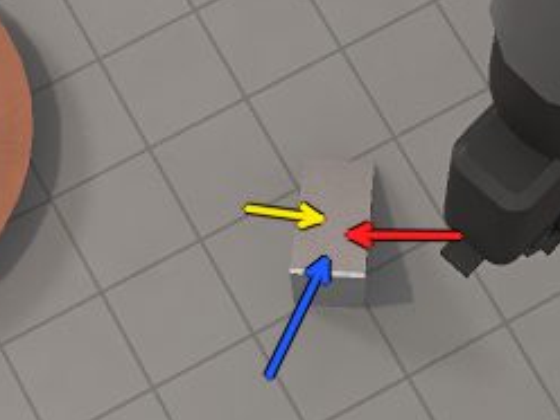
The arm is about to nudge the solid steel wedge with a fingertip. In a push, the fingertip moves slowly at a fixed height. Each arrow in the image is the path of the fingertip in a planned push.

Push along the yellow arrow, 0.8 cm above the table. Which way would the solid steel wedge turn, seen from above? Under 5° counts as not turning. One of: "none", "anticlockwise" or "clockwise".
clockwise
